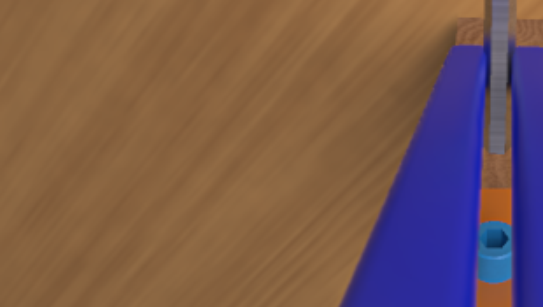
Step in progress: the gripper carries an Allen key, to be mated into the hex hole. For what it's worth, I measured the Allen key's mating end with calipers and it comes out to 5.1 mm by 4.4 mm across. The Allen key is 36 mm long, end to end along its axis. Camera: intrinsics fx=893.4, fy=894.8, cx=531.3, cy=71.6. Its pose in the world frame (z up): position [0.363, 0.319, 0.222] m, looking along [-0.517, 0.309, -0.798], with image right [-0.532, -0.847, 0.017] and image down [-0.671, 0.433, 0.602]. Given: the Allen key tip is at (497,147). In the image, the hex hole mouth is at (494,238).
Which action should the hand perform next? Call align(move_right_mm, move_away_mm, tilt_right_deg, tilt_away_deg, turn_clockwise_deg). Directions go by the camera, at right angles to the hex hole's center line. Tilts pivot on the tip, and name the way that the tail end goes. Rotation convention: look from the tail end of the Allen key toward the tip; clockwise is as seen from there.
align(-0.2, 4.2, 0, -6, 0)
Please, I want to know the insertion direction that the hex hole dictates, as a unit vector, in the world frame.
[-0.83, 0.56, 0.00]
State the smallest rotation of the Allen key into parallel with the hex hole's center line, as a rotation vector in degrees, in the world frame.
[-4, -5, 0]
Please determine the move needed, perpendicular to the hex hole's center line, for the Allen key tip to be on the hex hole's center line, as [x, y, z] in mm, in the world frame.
[0.1, 0.2, -4.2]
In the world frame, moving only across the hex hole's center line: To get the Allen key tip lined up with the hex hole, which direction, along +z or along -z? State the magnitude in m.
0.0042 m -z
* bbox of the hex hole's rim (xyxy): [479, 228, 508, 248]
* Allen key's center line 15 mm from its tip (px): (498,72)
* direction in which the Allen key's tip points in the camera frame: [-0.04, 0.86, 0.51]
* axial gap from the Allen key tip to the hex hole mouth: 0.0272 m
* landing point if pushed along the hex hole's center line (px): (494,255)
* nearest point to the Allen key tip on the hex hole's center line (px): (496,131)
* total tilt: 6°
